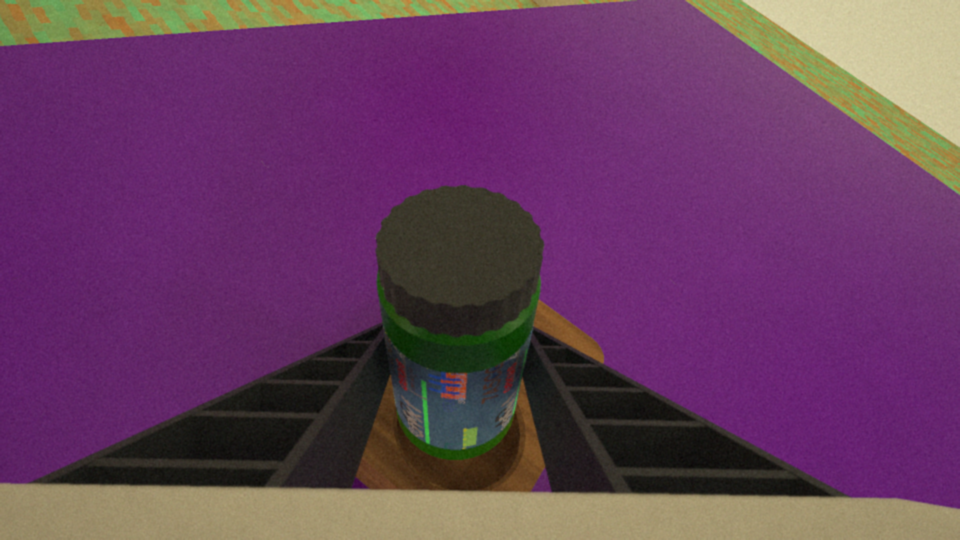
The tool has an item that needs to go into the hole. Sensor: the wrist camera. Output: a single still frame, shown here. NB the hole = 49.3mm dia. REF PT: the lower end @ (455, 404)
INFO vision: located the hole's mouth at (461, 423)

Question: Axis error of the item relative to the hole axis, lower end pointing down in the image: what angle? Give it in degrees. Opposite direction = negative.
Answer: 1
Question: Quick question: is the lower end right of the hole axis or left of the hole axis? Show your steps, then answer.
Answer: Lower end at (455, 404), hole at (461, 423)
Gap along the axis ≈ 10.0 mm
Pushed straight in, it lands at (449, 415)
Its miss has a component of 12.6 px left
Scale that way ≈ 2.53 px/mm
Offset = 12.6 / 2.53 = 5.0 mm
=> left
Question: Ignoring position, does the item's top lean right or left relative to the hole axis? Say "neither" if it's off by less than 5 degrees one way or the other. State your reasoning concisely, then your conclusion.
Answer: Lower end at (455, 404)
50 mm back along its center line: (458, 326)
If it were straight, that would be at (499, 333)
The difference has a component of 40.4 px left
At about 3.22 px/mm, that's 40.4 / 3.22 = 12.5 mm
Its top leans asin(12.5 / 50) = 14° that way, so its lower end points right
=> left
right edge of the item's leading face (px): (508, 405)
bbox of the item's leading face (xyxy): [402, 358, 508, 456]
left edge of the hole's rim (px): (398, 415)
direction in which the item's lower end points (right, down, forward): [-0.05, 0.66, 0.75]
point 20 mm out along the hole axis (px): (476, 401)
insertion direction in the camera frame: [-0.30, 0.61, 0.73]
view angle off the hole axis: 28 degrees
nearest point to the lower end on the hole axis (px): (468, 412)
